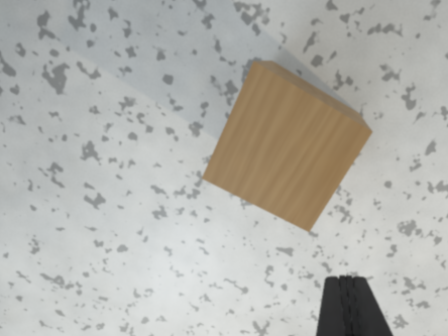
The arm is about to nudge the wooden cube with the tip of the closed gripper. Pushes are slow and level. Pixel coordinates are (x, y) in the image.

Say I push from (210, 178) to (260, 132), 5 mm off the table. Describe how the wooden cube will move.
It slides, and turns clockwise by about 30° (seen from above).
